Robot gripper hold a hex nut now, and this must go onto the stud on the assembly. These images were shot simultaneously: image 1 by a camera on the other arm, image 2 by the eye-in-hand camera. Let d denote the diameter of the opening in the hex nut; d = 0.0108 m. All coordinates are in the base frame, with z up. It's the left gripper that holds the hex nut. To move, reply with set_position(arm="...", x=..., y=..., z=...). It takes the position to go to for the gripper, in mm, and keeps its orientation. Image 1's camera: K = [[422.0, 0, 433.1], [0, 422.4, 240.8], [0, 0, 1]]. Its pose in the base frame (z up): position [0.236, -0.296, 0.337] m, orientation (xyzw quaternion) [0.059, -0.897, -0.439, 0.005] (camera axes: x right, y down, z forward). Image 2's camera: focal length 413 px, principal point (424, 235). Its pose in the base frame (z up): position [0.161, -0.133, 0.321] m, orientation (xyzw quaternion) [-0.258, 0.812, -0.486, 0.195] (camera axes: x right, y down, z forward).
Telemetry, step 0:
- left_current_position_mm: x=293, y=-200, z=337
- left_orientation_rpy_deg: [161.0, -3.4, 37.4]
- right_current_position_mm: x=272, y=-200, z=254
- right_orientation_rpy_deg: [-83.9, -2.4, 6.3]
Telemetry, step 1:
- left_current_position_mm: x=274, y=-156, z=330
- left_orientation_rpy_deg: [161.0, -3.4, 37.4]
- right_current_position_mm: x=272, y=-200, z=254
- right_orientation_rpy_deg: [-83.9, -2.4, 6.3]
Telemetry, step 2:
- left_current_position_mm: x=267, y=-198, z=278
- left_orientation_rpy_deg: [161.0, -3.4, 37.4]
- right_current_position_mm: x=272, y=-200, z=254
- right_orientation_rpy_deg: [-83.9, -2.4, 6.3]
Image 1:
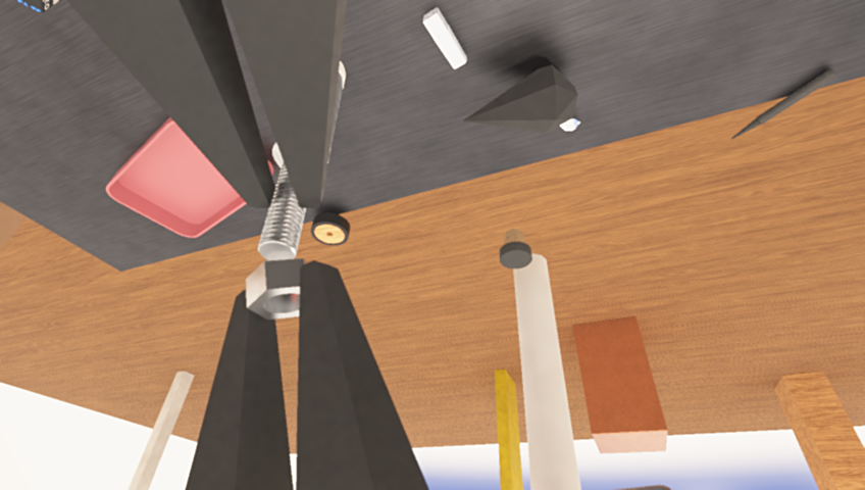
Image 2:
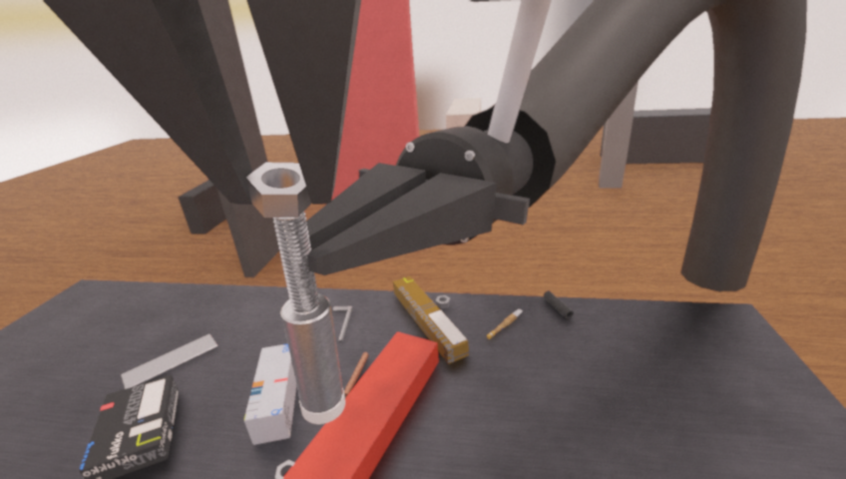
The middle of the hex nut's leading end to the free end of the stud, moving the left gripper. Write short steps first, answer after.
Now at x=267, y=-198, z=278
Move by x=3, y=-3, z=-5
x: 267 + 3 = 270
y: -198 - 3 = -201
z: 278 - 5 = 273
Answer: set_position(arm="left", x=270, y=-201, z=273)
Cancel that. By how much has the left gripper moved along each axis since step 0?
x=-26, y=2, z=-59
